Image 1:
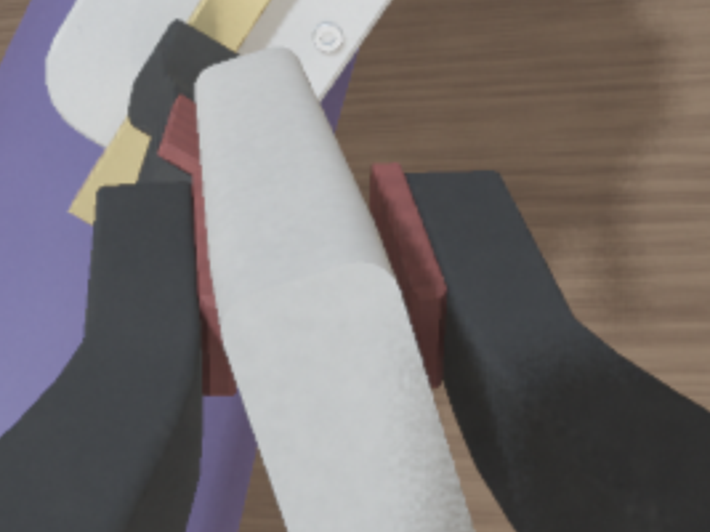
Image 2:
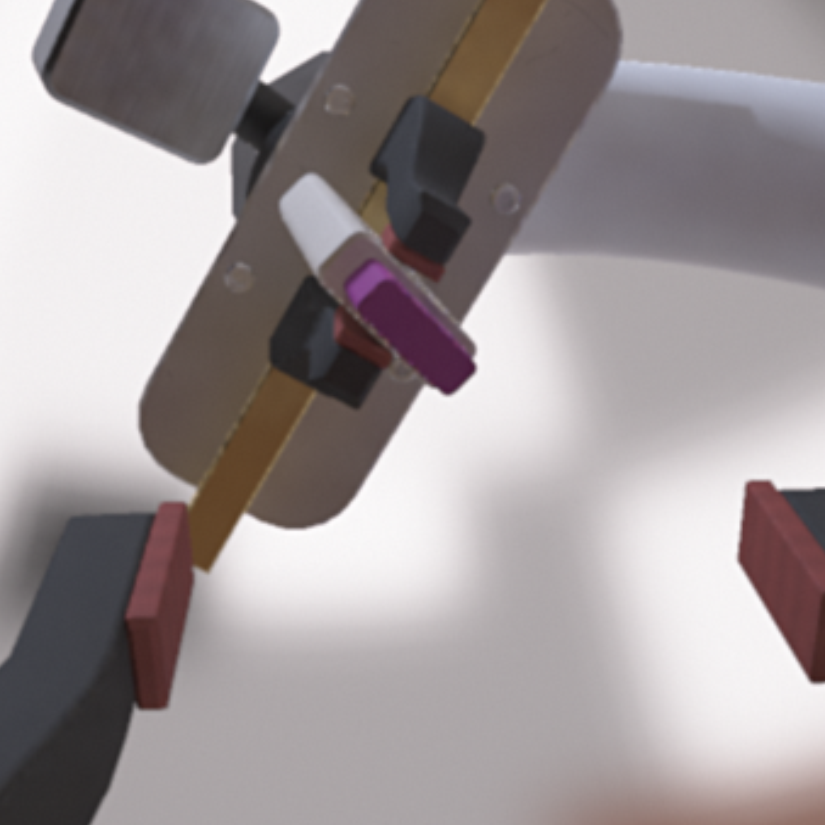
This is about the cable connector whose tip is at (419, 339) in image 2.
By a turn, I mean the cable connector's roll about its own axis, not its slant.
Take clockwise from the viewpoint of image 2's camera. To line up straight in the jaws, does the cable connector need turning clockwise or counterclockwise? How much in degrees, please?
16.1° counterclockwise

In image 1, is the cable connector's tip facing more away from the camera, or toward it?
Away
